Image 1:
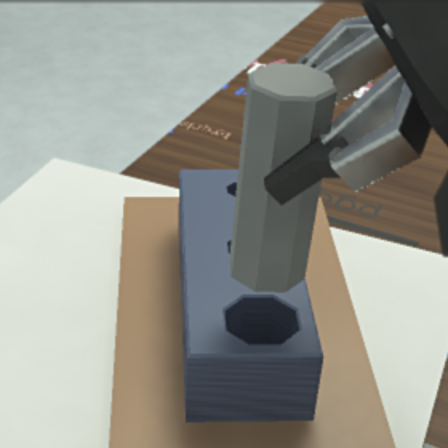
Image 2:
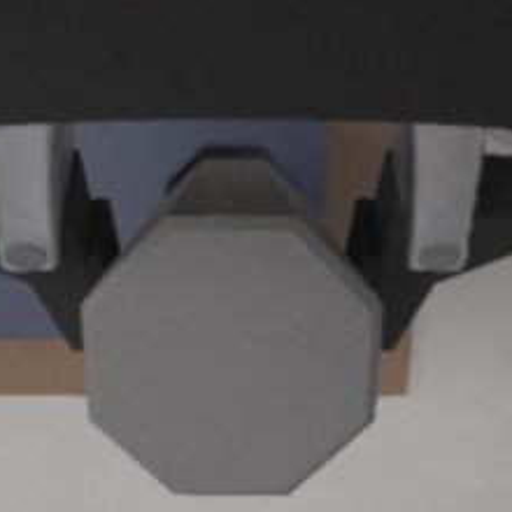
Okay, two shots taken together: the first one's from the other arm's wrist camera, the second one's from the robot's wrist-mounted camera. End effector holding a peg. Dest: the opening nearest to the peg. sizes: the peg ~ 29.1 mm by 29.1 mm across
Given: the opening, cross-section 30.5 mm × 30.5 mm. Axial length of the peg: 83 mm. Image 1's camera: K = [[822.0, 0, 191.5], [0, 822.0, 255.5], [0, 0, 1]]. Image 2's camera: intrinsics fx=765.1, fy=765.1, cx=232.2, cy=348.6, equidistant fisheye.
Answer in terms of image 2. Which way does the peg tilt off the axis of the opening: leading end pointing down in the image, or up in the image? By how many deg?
down, 2°
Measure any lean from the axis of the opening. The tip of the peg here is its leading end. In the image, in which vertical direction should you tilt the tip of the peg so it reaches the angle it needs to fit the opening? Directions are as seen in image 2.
Up
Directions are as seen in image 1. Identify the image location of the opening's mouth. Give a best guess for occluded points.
(261, 318)
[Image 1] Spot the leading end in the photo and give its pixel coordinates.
(266, 271)
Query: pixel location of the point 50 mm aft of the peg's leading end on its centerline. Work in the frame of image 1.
(281, 162)
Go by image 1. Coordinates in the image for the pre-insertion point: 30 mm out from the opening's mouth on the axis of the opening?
(267, 261)
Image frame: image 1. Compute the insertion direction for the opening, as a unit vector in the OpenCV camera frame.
[-0.02, 0.81, 0.59]
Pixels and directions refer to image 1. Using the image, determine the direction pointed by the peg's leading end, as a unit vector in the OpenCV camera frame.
[-0.06, 0.81, 0.59]
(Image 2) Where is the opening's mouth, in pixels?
(233, 210)
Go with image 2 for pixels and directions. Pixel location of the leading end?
(233, 230)
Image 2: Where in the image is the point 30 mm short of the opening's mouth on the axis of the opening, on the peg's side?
(233, 236)
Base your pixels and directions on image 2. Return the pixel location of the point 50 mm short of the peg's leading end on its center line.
(232, 289)
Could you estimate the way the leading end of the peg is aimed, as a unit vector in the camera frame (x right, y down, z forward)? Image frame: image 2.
[0.00, -0.31, 0.95]
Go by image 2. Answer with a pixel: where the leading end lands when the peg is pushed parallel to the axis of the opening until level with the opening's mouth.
(233, 210)
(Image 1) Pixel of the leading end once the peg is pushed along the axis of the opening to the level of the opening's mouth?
(261, 318)
